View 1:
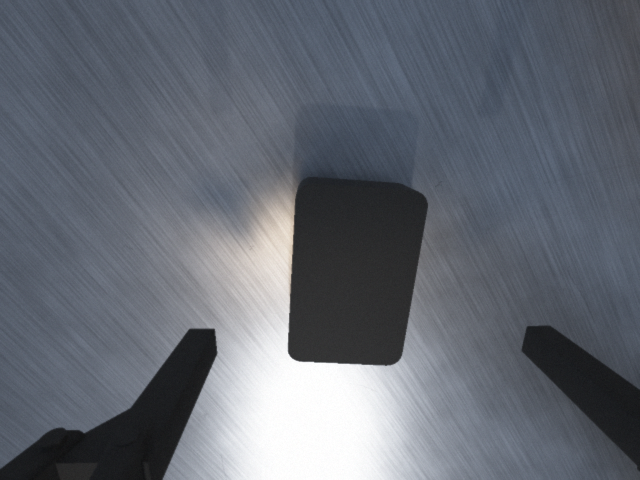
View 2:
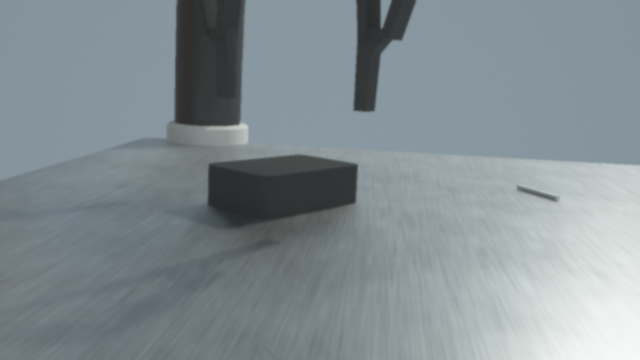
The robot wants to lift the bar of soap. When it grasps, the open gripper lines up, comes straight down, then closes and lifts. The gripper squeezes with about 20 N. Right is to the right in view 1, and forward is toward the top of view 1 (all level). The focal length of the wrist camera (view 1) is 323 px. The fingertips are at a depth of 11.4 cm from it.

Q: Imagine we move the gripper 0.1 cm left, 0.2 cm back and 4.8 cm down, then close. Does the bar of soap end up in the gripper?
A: Yes

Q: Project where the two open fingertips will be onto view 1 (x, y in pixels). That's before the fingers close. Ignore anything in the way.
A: (241, 286) and (459, 285)

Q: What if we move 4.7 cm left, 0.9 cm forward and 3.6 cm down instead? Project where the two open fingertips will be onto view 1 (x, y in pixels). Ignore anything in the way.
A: (129, 277) and (375, 276)

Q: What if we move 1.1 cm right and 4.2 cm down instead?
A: (263, 288) and (490, 287)
